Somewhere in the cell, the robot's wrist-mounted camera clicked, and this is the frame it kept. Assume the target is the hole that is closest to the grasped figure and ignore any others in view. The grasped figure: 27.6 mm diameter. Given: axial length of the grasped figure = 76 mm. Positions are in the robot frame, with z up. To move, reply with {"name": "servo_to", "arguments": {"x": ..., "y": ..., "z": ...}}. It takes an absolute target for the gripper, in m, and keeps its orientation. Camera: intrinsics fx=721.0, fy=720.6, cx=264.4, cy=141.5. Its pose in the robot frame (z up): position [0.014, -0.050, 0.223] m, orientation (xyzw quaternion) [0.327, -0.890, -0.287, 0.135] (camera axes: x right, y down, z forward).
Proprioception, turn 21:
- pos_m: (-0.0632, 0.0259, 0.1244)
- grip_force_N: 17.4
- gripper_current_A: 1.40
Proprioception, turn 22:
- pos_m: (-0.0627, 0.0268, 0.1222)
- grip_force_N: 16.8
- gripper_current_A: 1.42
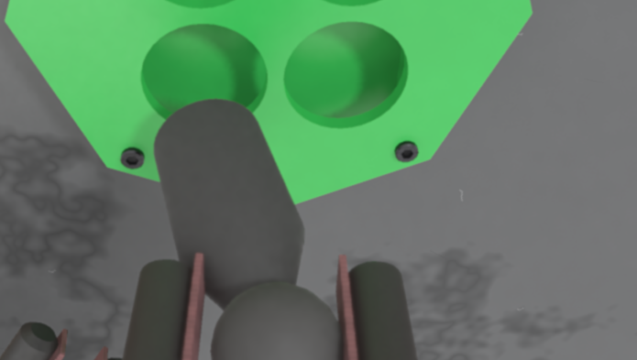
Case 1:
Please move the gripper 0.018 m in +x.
{"name": "servo_to", "arguments": {"x": -0.0447, "y": 0.0268, "z": 0.1222}}
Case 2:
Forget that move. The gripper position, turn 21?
(-0.0632, 0.0259, 0.1244)
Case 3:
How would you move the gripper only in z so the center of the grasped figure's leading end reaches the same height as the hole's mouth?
{"name": "servo_to", "arguments": {"x": -0.0627, "y": 0.0268, "z": 0.1072}}
